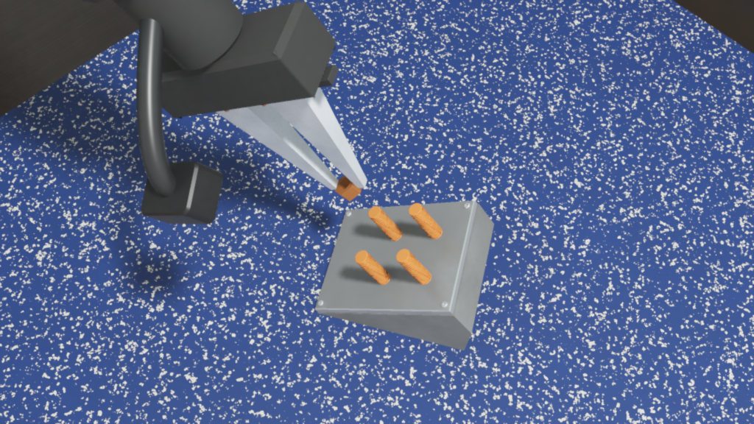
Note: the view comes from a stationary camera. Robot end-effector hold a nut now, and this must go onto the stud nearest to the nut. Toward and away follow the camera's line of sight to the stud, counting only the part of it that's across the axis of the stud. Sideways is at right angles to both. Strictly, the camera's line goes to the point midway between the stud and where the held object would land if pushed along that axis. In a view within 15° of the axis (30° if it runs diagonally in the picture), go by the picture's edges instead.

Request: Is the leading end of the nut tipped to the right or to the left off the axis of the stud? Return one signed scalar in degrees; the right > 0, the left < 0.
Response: 8
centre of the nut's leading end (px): (354, 189)
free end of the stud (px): (374, 211)
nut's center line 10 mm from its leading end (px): (345, 183)
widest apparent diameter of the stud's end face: 14 px
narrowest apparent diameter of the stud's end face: 10 px
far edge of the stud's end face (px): (370, 208)
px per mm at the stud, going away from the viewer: 0.8
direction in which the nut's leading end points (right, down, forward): [0.66, 0.51, 0.55]
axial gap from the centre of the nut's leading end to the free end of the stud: 33.2 mm
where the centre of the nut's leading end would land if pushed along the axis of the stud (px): (374, 211)
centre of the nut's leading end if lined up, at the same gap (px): (353, 189)
